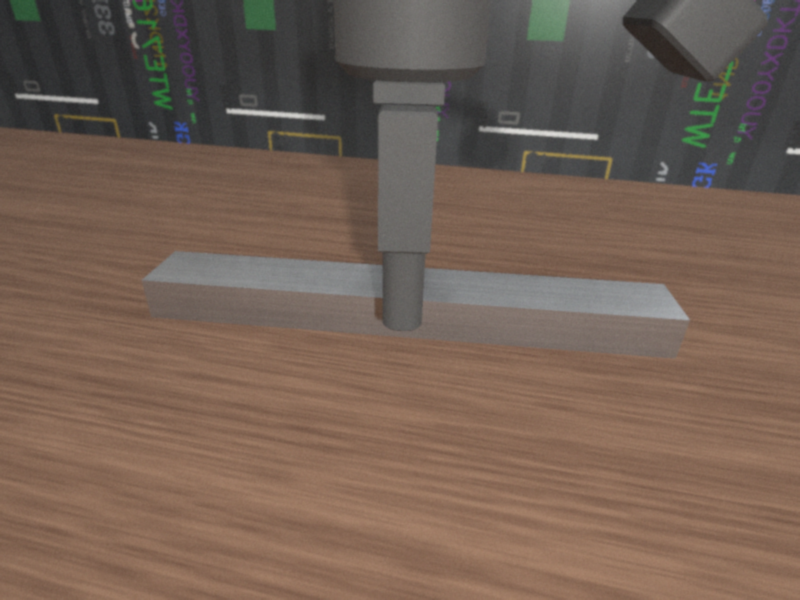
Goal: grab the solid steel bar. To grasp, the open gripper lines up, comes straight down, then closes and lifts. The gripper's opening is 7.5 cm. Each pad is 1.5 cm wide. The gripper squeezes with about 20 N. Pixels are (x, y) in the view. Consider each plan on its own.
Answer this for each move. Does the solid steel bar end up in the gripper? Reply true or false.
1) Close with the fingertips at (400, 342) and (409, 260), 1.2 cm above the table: true
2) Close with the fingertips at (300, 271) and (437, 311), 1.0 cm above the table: false
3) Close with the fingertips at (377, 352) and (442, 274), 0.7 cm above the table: false
